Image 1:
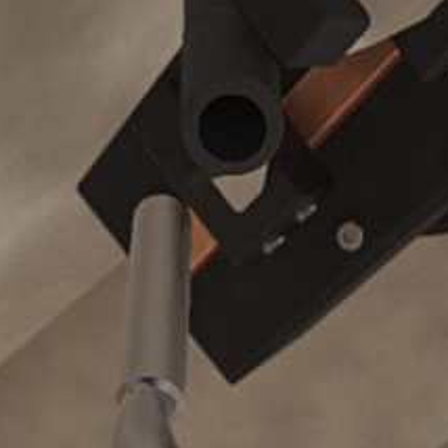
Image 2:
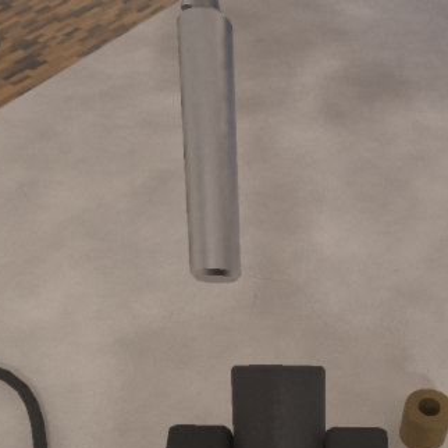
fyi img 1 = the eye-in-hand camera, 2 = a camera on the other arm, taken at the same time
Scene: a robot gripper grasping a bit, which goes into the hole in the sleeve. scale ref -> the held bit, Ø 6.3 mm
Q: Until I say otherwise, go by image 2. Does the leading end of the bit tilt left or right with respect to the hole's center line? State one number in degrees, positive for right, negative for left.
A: 0
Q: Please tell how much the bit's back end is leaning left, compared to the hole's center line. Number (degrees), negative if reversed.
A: 0
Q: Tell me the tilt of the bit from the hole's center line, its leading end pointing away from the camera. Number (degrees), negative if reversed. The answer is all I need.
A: -1
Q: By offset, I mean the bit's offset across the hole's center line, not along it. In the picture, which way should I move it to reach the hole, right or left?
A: right
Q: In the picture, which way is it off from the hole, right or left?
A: left
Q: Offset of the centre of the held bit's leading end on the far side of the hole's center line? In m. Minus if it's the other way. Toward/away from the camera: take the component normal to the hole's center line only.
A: 0.005
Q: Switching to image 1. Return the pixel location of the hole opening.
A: (232, 129)
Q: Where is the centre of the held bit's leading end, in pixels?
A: (163, 218)
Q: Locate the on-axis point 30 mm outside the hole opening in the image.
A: (239, 307)
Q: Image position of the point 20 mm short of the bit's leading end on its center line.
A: (154, 344)
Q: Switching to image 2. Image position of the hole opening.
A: (278, 366)
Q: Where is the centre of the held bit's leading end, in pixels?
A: (216, 279)
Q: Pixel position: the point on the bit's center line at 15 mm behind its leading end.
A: (210, 147)
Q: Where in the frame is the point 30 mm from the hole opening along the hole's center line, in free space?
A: (273, 90)
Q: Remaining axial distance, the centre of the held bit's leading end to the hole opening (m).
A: 0.011 m
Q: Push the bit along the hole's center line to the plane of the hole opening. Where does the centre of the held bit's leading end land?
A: (219, 366)
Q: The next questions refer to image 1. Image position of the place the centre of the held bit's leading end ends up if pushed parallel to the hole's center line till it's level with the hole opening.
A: (165, 162)
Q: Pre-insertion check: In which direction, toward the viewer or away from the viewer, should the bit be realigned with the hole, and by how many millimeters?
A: Toward the viewer, 4 mm
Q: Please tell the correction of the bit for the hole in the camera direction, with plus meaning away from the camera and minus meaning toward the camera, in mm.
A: -4 mm
